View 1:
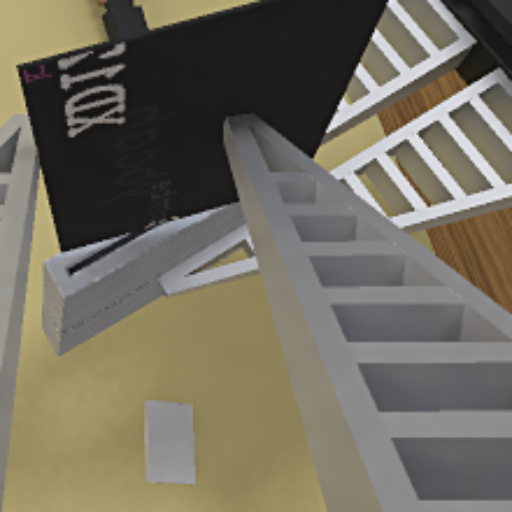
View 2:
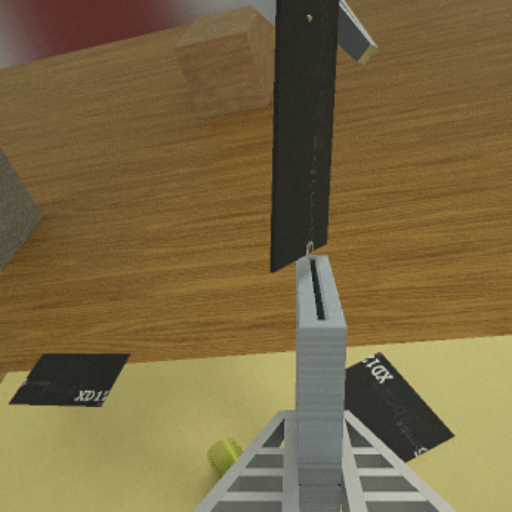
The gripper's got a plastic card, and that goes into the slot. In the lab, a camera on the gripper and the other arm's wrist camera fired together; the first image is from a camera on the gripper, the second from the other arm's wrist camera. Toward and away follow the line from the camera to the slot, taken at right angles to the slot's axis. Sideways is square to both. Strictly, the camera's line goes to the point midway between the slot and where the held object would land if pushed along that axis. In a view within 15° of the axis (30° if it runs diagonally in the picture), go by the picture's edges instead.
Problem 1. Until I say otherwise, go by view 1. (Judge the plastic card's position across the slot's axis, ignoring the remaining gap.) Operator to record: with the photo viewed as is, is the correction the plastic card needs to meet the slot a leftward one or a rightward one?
Leftward
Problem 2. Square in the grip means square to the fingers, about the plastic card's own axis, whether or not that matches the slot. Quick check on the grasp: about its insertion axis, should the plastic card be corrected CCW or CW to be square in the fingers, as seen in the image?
CW
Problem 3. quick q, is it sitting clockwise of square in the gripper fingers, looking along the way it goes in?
no
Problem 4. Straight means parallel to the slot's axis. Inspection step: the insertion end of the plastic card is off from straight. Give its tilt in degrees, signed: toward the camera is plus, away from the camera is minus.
-3°
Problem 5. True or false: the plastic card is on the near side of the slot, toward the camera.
True
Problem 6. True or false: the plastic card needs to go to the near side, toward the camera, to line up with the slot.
False
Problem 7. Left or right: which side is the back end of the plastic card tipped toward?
Left
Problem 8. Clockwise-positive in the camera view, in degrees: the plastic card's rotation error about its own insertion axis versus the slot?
14°
